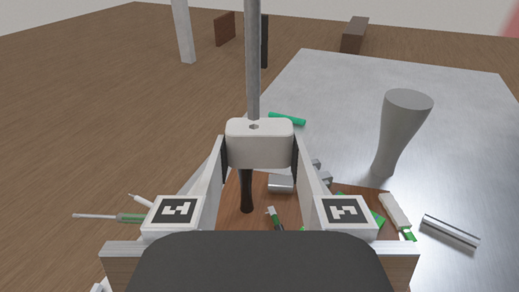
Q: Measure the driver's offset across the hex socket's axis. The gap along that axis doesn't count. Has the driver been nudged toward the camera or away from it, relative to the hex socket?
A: Toward it
